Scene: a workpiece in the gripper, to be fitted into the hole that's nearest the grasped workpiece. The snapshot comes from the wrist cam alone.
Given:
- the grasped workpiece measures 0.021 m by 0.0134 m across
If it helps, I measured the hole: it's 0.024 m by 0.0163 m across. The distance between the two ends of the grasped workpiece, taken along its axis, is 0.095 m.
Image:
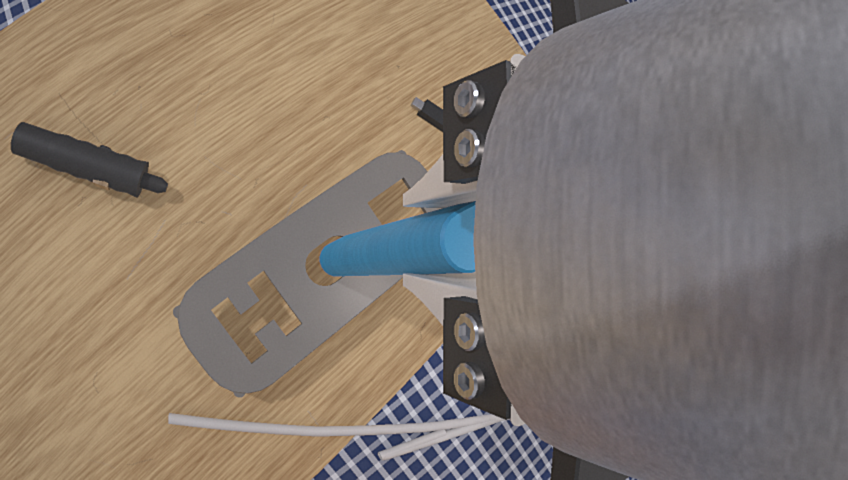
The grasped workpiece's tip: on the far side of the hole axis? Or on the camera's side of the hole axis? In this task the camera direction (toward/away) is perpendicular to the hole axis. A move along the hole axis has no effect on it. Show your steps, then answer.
Tip at [343, 255], hole at [332, 260]
Gap along the axis ≈ 8.7 mm
Pushed straight in, it lands at [337, 256]
Its miss has a component of 6.2 px away from the camera
Scale that way ≈ 2.31 px/mm
Offset = 6.2 / 2.31 = 2.7 mm
=> Far side
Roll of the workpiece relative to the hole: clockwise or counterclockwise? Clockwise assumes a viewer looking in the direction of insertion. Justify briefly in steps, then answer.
Across its tip, its midline runs from [337, 241] to [350, 268]
Matched to the hole, that would run from [335, 242] to [352, 267]
So it's rolled about 9° clockwise
=> Clockwise
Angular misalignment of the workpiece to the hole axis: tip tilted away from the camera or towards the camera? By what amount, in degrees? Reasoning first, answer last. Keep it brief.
If it were straight, the workpiece would be seen about 19° from end-on
It's seen about 18° from end-on
Its tail end leans 19 - 18 = 1° towards the camera, so its tip points away from the camera
=> Away, 1 degree
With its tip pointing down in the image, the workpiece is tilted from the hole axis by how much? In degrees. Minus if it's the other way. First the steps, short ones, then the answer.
Tip at [343, 255]
50 mm back along its center line: [395, 246]
If it were straight, that would be at [396, 240]
The difference has a component of 6.1 px down in the image
At about 3.38 px/mm, that's 6.1 / 3.38 = 1.8 mm
Its tail end leans asin(1.8 / 50) = 2° that way, so its tip points up in the image
=> -2
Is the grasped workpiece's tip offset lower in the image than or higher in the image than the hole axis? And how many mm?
Higher, 0.9 mm
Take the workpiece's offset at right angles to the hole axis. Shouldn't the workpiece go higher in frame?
No
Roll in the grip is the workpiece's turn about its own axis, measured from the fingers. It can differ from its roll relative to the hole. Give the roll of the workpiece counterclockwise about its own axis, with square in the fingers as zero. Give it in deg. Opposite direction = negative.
+25
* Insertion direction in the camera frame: [-0.47, 0.12, 0.88]
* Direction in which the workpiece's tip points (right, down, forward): [-0.46, 0.08, 0.88]
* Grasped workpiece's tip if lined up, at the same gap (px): [338, 258]
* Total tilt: 2 degrees
